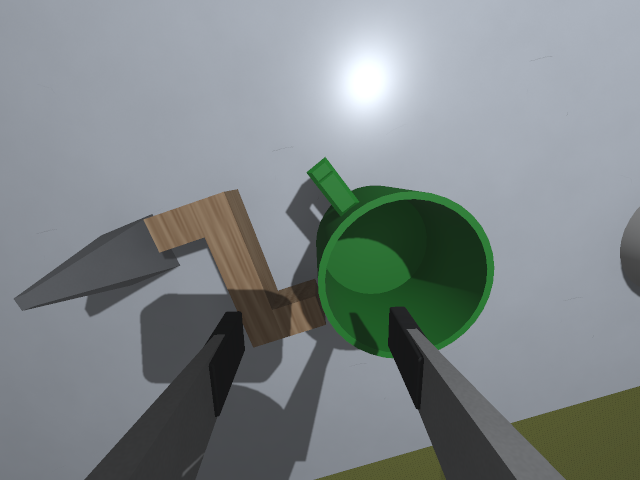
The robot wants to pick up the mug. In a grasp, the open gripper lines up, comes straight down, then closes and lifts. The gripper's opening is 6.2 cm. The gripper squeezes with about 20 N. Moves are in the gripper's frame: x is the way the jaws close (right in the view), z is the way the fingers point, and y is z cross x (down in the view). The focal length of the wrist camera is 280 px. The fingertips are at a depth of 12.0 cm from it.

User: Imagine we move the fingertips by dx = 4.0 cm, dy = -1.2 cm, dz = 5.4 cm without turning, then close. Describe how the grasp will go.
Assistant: A finger hits the mug on the way in.

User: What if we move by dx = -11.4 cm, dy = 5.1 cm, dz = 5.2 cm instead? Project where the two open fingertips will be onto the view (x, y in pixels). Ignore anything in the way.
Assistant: (90, 364) and (188, 361)

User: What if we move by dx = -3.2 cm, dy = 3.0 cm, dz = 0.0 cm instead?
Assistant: (178, 393) and (316, 388)

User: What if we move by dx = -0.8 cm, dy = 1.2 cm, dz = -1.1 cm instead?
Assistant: (218, 374) and (373, 369)

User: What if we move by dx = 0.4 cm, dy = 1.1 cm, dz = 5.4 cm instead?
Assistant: (272, 300) and (372, 297)

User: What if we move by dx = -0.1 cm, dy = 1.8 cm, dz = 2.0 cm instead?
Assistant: (253, 342) and (374, 338)

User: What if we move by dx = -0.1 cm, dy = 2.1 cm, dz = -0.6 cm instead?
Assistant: (242, 383) and (388, 378)

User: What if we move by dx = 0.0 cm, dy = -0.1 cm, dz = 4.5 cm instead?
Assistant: (262, 287) and (368, 285)
